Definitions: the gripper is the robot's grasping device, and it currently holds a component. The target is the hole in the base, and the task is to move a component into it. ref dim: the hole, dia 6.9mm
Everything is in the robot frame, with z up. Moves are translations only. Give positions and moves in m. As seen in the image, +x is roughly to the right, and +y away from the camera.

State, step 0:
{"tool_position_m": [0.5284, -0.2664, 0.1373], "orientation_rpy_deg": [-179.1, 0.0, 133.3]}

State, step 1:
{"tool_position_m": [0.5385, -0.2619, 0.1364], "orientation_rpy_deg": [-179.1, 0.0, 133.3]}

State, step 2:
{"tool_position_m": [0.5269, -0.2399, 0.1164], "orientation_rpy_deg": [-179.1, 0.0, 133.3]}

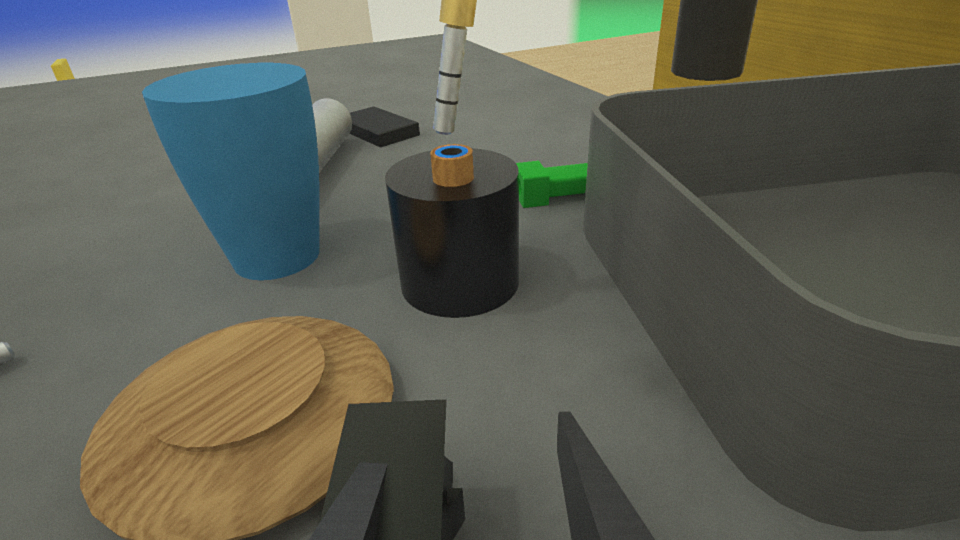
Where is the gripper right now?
[0.5269, -0.2399, 0.1164]

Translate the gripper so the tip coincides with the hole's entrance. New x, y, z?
[0.5288, -0.2352, 0.1085]

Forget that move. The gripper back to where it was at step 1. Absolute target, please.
[0.5385, -0.2619, 0.1364]
